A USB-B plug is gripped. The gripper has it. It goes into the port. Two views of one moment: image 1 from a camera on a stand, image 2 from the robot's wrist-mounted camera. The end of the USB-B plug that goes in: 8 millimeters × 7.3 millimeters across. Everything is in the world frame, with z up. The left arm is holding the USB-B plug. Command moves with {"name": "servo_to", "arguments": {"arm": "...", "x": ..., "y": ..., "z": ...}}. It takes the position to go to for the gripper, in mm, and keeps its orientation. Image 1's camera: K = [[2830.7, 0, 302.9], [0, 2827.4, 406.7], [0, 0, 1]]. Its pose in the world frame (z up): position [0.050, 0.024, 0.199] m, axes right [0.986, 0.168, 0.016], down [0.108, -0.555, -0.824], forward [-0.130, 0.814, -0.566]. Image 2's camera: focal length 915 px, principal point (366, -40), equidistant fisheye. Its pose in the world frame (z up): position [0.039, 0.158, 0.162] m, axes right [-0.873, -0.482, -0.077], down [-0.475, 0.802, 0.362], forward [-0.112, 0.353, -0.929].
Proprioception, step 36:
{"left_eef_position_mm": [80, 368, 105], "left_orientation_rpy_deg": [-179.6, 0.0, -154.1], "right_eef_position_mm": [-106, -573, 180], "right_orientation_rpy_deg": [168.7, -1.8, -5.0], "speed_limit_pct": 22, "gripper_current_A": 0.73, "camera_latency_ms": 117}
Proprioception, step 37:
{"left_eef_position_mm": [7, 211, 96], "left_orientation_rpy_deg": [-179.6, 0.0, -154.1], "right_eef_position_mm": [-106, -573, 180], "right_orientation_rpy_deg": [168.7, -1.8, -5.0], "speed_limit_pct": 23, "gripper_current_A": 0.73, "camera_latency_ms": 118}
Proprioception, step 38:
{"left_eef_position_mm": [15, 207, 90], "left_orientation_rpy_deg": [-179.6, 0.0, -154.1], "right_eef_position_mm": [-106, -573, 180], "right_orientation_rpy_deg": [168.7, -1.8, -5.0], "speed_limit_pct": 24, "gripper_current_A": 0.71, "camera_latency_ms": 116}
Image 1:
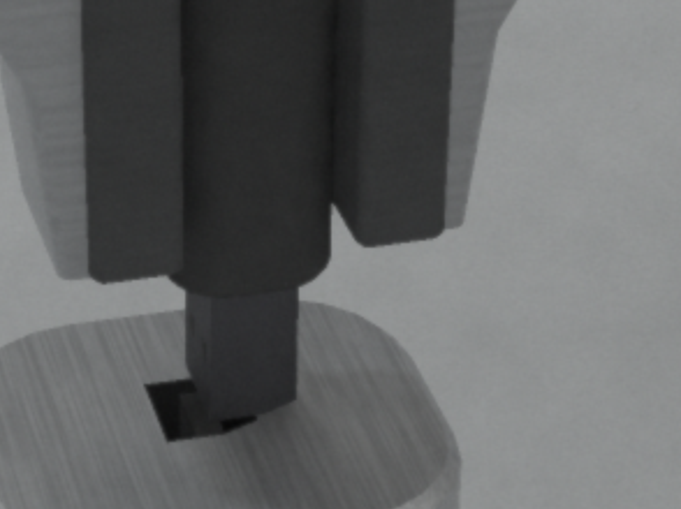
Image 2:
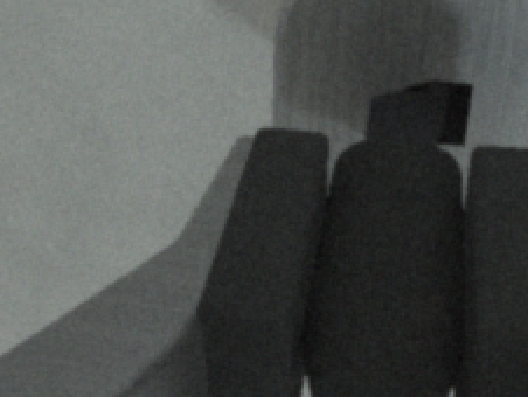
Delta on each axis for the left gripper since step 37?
[8, -4, -6]

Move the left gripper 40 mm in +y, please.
{"name": "servo_to", "arguments": {"arm": "left", "x": 15, "y": 247, "z": 90}}

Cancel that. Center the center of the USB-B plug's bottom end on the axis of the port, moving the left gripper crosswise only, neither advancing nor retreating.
{"name": "servo_to", "arguments": {"arm": "left", "x": 12, "y": 204, "z": 90}}
